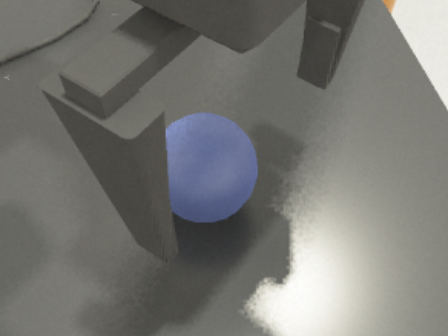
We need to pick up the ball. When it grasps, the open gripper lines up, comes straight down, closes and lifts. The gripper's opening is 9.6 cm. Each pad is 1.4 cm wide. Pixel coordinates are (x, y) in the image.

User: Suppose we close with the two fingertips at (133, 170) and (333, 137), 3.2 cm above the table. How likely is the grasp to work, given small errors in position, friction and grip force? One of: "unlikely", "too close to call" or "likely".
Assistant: too close to call
